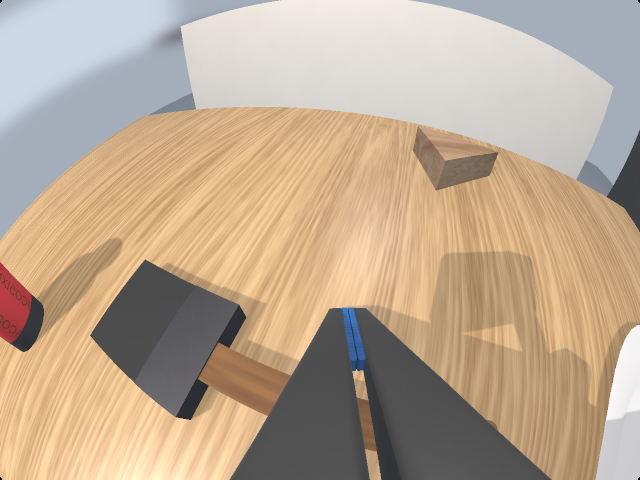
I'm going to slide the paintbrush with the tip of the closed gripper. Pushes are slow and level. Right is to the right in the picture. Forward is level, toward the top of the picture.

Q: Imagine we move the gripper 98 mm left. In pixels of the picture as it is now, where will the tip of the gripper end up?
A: (152, 302)

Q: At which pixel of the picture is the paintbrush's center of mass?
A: (214, 364)

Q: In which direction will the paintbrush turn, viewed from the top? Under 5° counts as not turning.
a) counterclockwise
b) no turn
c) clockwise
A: a
